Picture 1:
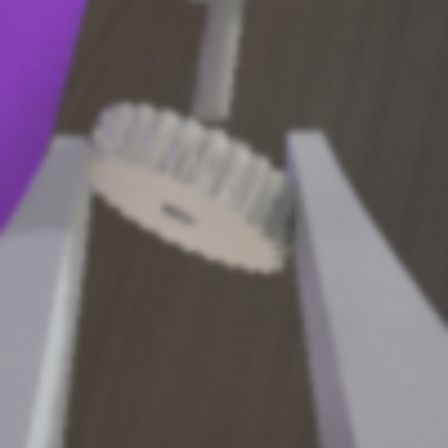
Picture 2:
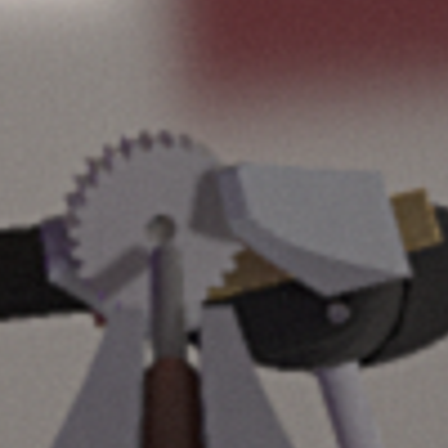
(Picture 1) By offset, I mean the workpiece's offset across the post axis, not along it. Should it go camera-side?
Yes.

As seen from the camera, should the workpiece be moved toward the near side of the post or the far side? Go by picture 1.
near

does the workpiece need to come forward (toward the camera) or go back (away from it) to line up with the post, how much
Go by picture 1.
forward, 1.8 mm

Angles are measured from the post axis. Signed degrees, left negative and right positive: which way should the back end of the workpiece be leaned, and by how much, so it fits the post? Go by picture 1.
+16°

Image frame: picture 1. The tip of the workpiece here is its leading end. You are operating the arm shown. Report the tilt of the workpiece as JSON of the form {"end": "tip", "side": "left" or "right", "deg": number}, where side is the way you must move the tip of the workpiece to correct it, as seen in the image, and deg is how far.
{"end": "tip", "side": "left", "deg": 16}

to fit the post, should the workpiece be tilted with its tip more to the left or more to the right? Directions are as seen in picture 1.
left
